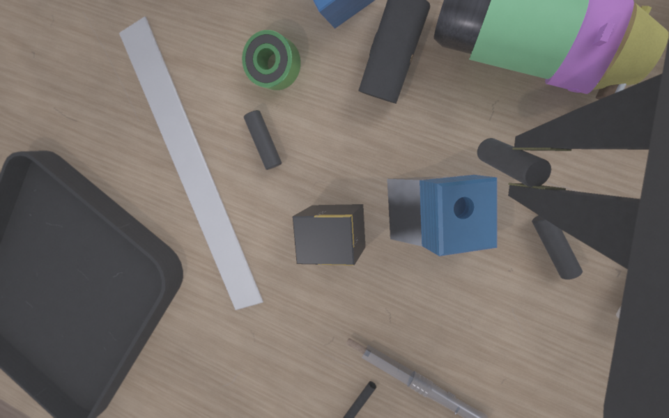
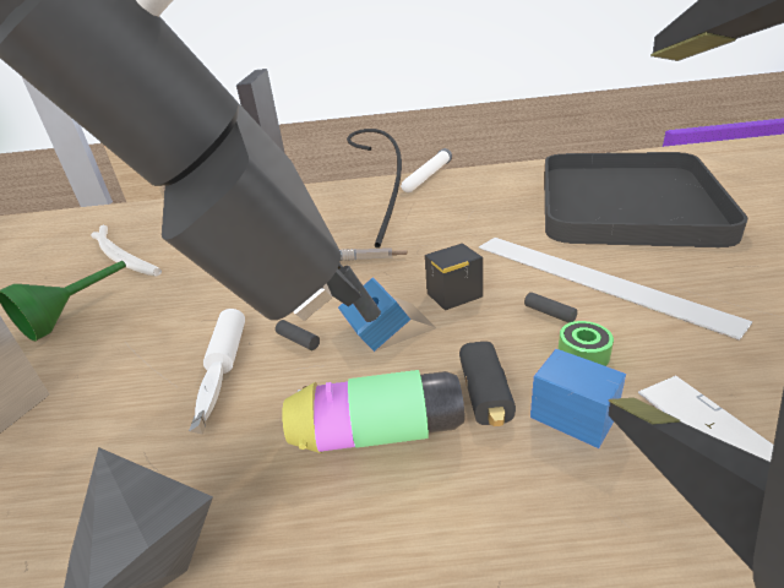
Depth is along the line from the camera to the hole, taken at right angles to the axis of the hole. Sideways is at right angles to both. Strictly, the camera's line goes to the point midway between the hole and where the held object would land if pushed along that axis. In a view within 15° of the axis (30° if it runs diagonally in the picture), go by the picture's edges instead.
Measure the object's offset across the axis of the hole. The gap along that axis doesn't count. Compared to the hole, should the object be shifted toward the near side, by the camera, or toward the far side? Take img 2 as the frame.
Toward the far side, 25.5 mm.

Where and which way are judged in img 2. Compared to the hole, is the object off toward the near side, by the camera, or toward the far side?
Toward the near side, 25.5 mm.

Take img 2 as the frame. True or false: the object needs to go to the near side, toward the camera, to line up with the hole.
False

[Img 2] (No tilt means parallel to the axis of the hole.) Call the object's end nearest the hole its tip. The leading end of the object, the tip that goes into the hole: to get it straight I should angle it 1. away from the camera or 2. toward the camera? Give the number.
1
